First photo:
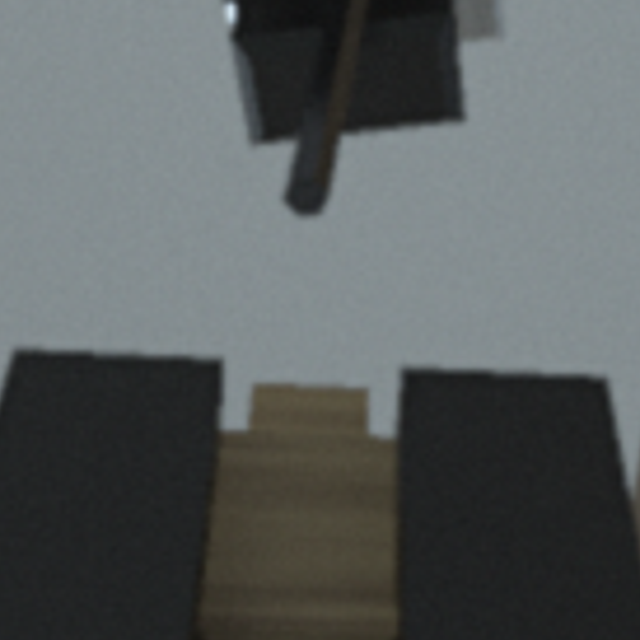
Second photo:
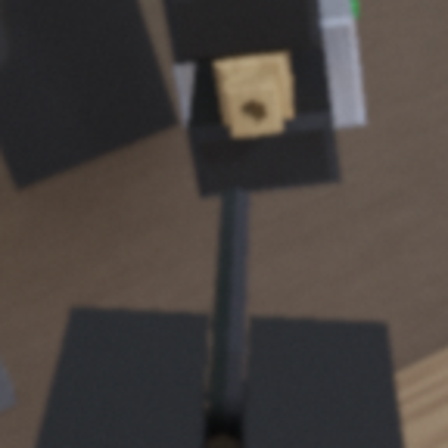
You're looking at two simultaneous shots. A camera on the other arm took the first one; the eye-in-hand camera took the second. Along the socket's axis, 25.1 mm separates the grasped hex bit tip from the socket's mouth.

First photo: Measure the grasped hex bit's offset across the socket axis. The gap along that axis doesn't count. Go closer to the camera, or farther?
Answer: Farther.
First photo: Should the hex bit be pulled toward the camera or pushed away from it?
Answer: pushed
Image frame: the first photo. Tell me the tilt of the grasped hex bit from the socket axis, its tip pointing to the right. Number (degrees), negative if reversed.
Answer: -4.6
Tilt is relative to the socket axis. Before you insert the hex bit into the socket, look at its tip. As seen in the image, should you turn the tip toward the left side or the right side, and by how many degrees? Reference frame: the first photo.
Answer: The right side, 4.6 degrees
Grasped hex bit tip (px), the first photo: [305, 200]
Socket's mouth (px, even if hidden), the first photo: [309, 423]
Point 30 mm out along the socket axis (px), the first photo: [322, 188]
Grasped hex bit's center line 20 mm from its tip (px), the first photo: [330, 79]
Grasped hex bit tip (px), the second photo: [235, 199]
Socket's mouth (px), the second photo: [253, 112]
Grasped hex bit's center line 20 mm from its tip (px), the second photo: [229, 310]
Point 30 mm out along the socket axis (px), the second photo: [251, 228]
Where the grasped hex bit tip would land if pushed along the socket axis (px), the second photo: [239, 105]
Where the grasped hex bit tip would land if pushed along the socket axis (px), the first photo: [290, 401]
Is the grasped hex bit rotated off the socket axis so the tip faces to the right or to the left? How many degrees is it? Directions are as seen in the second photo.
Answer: Right, 0.4°
